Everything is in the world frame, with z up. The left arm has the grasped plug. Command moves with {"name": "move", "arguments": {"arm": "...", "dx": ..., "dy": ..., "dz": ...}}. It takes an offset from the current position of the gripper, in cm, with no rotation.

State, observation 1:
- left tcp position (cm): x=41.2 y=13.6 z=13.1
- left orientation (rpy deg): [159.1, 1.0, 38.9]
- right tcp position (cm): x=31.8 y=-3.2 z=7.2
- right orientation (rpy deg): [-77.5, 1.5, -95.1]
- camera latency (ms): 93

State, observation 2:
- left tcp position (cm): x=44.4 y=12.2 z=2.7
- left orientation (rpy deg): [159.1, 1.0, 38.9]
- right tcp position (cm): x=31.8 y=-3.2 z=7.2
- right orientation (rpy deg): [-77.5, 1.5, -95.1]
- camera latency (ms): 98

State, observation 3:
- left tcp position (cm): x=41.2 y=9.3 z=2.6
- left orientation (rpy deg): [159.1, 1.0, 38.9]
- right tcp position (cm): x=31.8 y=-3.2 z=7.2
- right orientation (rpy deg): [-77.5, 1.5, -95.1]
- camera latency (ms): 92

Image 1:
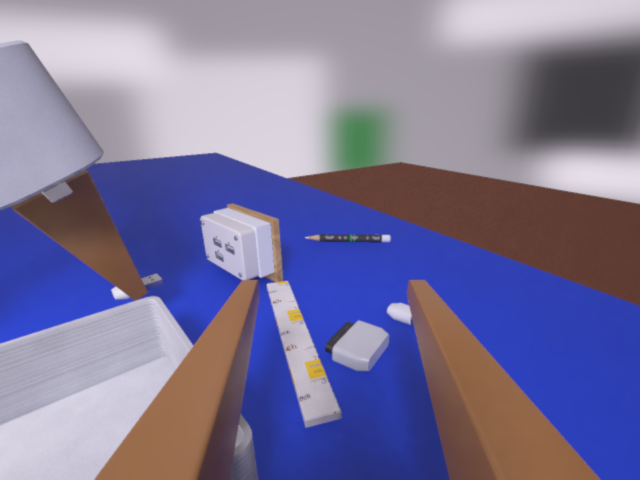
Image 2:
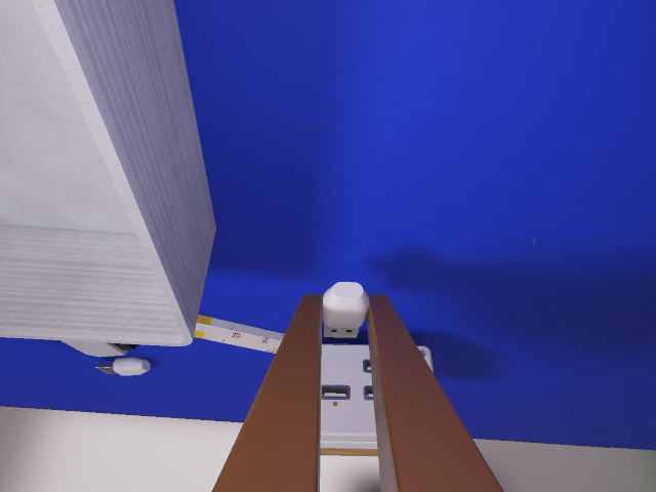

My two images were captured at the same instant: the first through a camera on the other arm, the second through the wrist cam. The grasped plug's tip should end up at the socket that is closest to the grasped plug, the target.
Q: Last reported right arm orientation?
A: [-77.5, 1.5, -95.1]

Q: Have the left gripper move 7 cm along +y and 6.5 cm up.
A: {"name": "move", "arguments": {"arm": "left", "dx": 0.0, "dy": 7.0, "dz": 6.5}}
